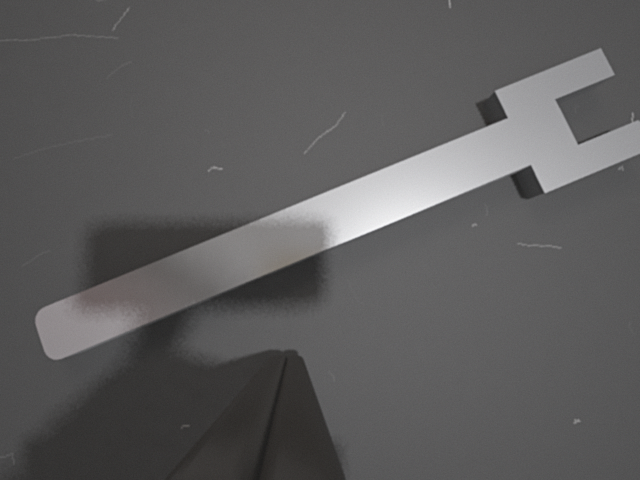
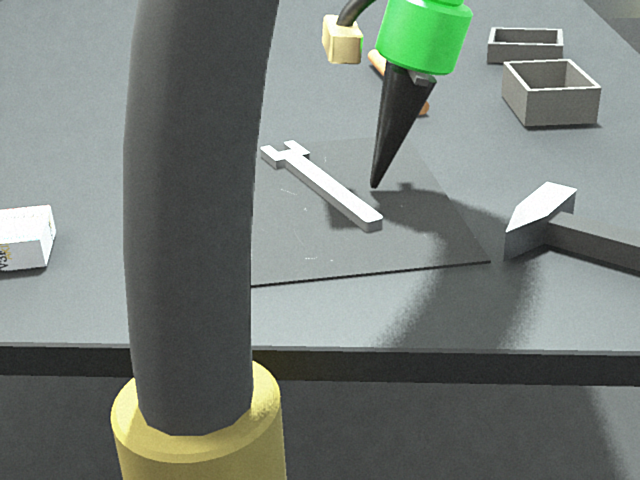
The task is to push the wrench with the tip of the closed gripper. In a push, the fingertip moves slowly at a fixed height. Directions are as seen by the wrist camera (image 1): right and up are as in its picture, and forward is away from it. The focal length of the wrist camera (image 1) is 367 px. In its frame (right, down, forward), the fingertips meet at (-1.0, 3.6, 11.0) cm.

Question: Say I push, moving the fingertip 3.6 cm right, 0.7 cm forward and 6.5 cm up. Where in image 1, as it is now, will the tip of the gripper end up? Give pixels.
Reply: (403, 151)

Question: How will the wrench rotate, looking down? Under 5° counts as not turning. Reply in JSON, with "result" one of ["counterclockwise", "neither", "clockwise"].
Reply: {"result": "neither"}
